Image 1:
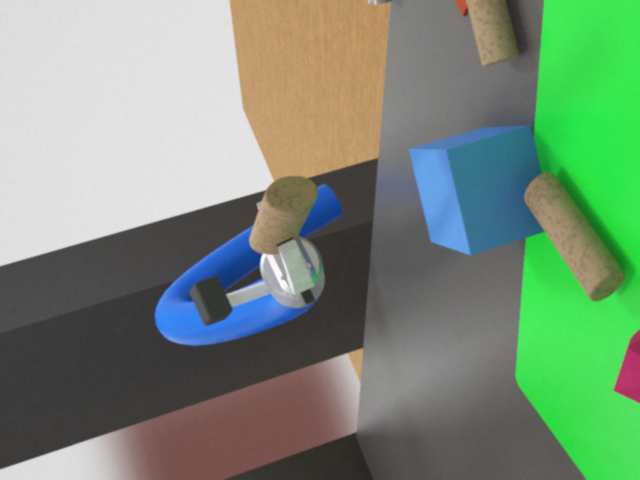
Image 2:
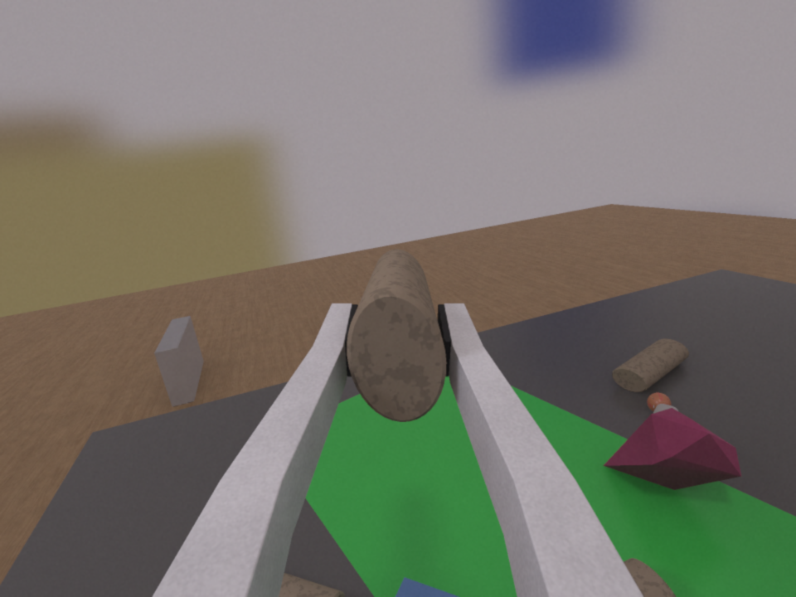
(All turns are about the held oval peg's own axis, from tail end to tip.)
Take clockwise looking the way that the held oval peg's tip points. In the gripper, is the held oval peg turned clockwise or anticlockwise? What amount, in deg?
10 degrees anticlockwise
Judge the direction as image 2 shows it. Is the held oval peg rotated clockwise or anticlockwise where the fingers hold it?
Anticlockwise
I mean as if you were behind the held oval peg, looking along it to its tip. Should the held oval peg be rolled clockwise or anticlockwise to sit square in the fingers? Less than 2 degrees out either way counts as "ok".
Clockwise
